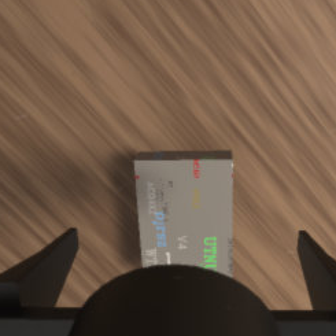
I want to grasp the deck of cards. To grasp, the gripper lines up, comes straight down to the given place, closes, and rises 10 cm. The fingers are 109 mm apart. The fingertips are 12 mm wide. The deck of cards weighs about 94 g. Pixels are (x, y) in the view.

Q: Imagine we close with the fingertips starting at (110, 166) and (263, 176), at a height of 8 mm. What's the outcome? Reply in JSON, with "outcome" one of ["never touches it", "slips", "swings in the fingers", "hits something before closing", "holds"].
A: {"outcome": "holds"}
